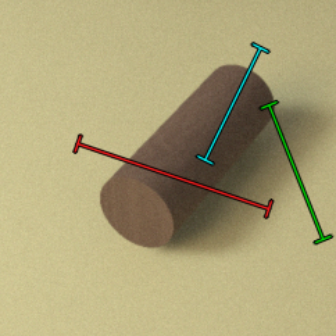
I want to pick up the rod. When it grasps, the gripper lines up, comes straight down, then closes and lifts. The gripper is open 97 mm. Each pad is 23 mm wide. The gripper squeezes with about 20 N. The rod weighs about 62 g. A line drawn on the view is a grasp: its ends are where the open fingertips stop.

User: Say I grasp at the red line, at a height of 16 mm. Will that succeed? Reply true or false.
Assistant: true
